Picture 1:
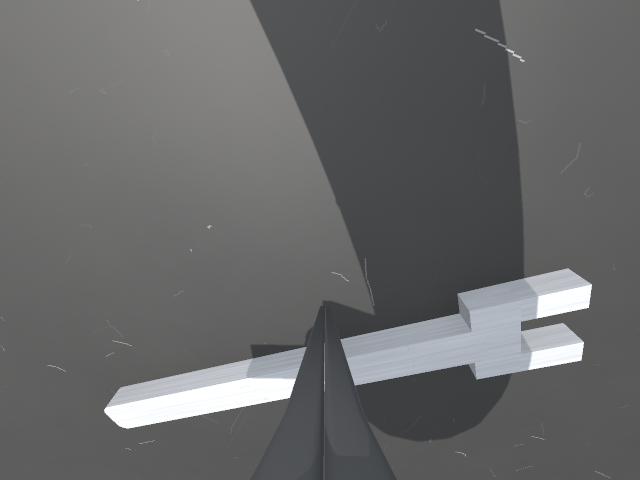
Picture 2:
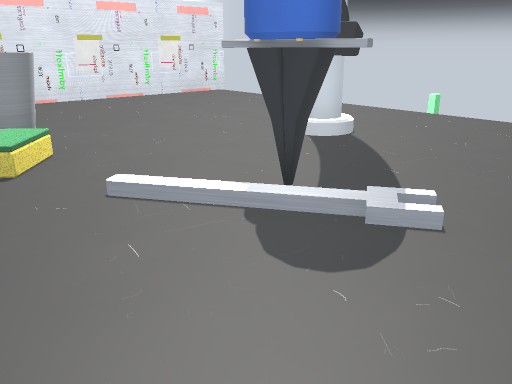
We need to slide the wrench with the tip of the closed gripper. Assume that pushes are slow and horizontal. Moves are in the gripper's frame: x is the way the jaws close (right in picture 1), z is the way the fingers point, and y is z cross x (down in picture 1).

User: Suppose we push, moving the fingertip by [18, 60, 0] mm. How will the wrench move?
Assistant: It slides, and turns clockwise by about 15° (seen from above).

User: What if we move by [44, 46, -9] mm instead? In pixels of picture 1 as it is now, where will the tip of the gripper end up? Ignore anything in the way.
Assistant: [408, 392]
